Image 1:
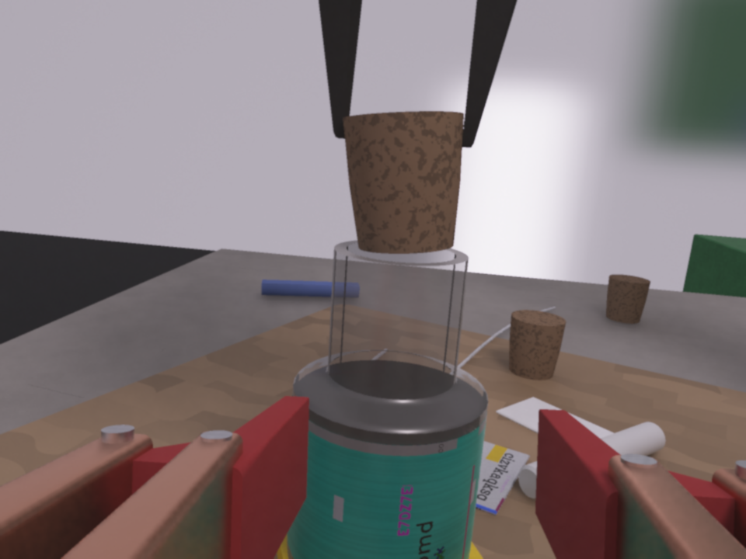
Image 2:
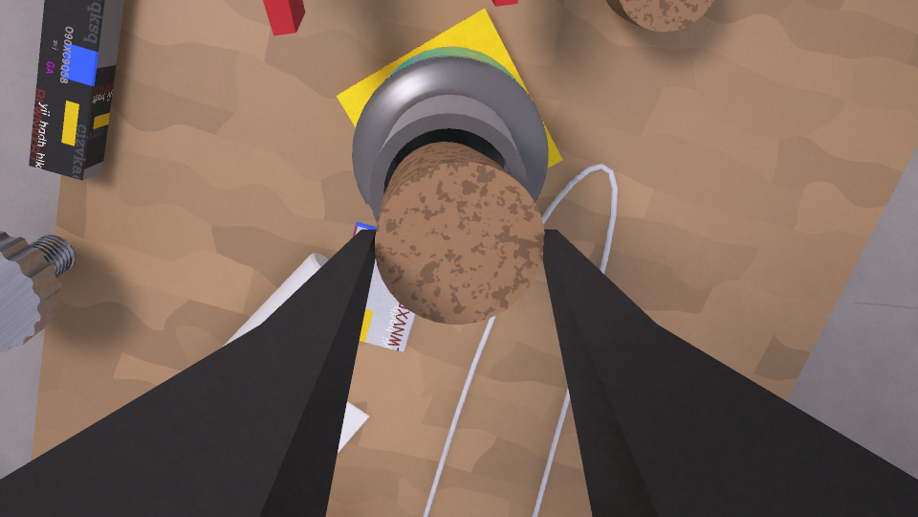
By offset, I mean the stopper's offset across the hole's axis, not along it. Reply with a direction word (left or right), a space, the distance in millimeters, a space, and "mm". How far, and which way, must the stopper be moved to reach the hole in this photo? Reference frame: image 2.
right 1.1 mm
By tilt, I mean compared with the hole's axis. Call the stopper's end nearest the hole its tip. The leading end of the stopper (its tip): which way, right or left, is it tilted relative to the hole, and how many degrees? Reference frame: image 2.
Left, 6°
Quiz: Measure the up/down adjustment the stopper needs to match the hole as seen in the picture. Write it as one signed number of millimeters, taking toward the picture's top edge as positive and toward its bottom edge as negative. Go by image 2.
+0.6 mm
